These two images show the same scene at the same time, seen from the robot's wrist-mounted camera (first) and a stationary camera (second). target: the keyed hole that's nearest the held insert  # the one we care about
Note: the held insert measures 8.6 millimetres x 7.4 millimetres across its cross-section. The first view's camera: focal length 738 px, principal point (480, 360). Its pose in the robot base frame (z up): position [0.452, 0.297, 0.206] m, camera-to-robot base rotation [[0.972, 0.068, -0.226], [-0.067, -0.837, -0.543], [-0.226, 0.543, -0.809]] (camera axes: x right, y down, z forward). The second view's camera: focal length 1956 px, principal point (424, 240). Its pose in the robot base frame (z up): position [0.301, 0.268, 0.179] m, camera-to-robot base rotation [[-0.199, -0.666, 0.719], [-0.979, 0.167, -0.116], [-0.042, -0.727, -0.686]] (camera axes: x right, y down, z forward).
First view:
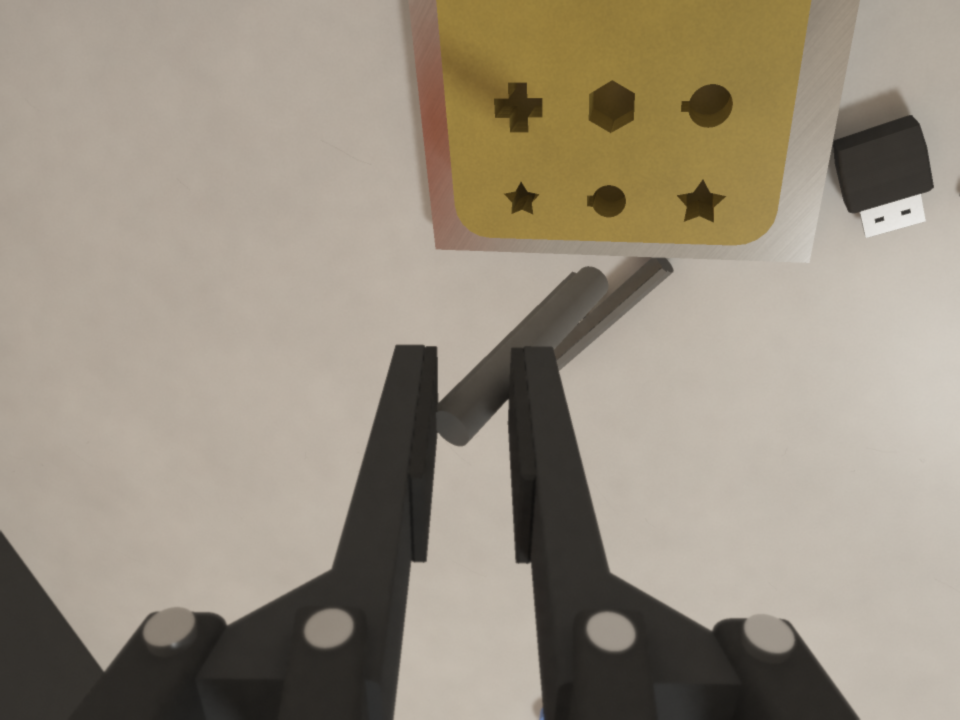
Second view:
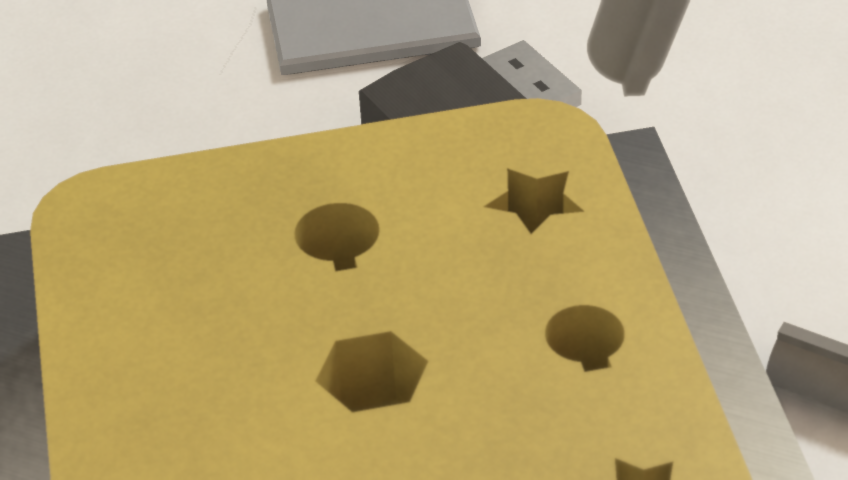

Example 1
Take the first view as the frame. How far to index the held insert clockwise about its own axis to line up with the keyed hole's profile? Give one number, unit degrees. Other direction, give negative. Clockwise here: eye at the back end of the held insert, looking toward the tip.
-4
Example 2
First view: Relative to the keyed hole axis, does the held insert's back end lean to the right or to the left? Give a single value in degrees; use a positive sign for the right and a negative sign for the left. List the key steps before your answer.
Tip at (592, 281)
50 mm back along its center line: (454, 425)
If it were straight, that would be at (559, 429)
The difference has a component of 106.4 px to the left
At about 6.21 px/mm, that's 106.4 / 6.21 = 17.1 mm
Its back end leans asin(17.1 / 50) = 20° that way, so its tip points to the right
So: -20
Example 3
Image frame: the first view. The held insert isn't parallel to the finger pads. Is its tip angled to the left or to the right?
right
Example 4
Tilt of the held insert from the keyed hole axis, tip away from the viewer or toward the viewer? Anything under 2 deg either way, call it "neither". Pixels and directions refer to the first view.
toward
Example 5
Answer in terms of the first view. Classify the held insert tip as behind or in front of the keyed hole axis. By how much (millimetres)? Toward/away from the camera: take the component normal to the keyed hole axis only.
behind, 3.3 mm
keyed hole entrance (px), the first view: (608, 201)
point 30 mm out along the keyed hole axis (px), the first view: (596, 253)
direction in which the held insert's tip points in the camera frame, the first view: [0.56, -0.55, 0.63]
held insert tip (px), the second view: (626, 50)
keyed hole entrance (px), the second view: (584, 333)
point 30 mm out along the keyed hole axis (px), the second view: (589, 113)
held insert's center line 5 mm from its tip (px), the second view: (637, 21)
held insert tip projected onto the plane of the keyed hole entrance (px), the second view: (616, 329)
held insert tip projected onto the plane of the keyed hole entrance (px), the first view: (607, 214)
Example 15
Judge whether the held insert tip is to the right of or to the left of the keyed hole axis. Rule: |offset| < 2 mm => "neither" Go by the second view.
right
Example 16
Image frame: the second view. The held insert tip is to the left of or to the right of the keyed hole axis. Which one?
right
